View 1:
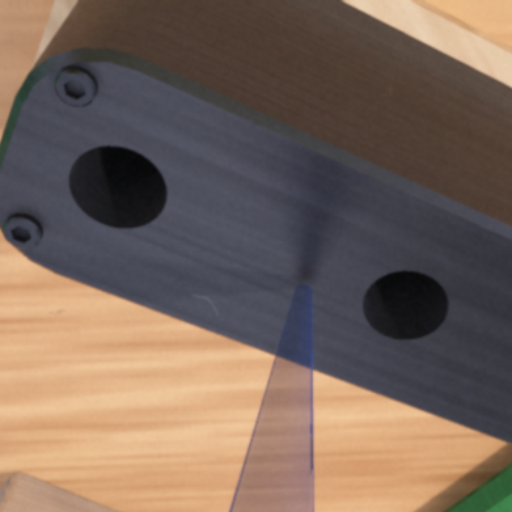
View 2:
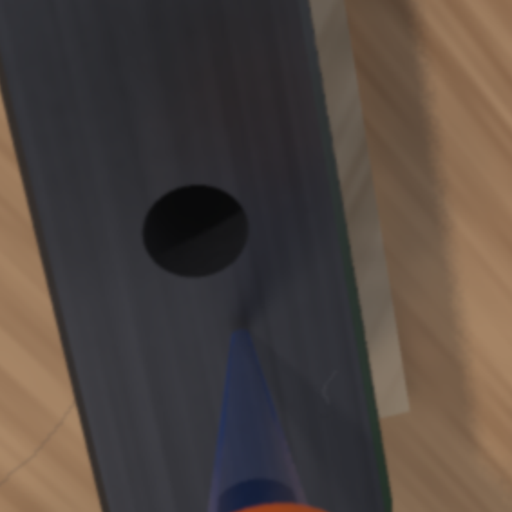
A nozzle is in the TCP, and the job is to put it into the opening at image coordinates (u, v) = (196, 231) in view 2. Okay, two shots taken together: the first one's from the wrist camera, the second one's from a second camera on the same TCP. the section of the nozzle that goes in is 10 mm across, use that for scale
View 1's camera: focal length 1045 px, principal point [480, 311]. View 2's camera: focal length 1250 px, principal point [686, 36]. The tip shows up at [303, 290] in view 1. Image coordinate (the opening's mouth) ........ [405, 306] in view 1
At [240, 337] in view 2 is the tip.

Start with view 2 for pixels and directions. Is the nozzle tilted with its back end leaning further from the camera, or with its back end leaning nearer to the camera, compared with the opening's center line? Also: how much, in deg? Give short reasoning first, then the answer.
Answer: If it were straight, the nozzle would be seen about 26° from end-on
It's seen about 25° from end-on
Its back end leans 26 - 25 = 1° nearer to the camera, so its tip points further from the camera
So: nearer, 1 degree

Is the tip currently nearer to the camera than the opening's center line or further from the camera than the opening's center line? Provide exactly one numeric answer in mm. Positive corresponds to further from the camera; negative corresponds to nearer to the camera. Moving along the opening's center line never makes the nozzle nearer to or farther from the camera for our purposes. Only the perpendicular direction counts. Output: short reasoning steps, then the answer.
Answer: View 2: tip at [240, 337], opening at [196, 231]
View 1: tip at [303, 290], opening at [405, 306]
Let g be the gap along the axis, d the offset away from view 2's camera, and s the offset to the right in view 2
s ≈ 5.5 mm
In view 2 it looks 11.3 mm out along the axis: 0.37 g + 0.93 d - 0.05 s = 11.3
In view 1 it looks -2.1 mm out along the axis: 0.59 g - 0.54 d + 0.6 s = -2.1
Solving: g = 1.6 mm, d = 11.8 mm
So: 11.8

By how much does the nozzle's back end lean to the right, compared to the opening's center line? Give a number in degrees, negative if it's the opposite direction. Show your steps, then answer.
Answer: Tip at [240, 337]
30 mm back along its center line: [254, 483]
If it were straight, that would be at [234, 490]
The difference has a component of 19.5 px to the right
At about 11.85 px/mm, that's 19.5 / 11.85 = 1.6 mm
Its back end leans asin(1.6 / 30) = 3° that way, so its tip points to the left
So: 3

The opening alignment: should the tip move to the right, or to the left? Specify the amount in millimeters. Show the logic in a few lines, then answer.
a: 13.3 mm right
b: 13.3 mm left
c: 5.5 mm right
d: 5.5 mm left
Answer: Tip at [240, 337], opening at [196, 231]
Gap along the axis ≈ 1.6 mm
Pushed straight in, it lands at [240, 330]
Its miss has a component of 52.8 px to the right
Scale that way ≈ 9.61 px/mm
Offset = 52.8 / 9.61 = 5.5 mm
So: d
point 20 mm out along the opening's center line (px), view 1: [407, 412]
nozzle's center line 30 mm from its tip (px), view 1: [277, 477]
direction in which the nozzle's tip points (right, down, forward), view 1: [-0.04, -0.64, 0.77]
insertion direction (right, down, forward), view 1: [-0.07, -0.59, 0.80]
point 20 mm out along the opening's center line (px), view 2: [185, 311]
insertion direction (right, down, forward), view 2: [-0.31, -0.23, 0.92]
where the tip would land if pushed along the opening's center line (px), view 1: [304, 283]

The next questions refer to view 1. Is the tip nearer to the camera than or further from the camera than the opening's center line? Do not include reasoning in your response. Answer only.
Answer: nearer

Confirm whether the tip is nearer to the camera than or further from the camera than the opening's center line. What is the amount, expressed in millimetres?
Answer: nearer, 2.7 mm

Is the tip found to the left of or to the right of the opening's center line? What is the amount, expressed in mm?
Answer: left, 12.7 mm
